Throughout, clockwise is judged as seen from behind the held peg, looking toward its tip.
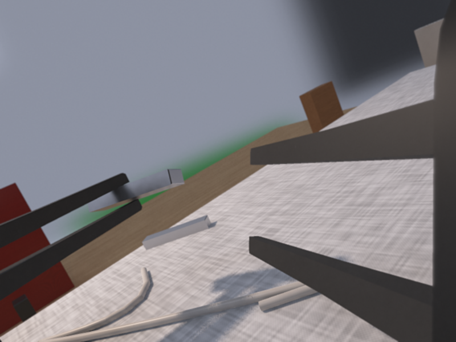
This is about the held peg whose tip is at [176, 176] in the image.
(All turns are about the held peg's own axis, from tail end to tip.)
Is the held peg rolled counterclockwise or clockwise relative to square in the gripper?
Counterclockwise
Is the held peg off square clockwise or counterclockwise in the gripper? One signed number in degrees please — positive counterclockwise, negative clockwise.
21
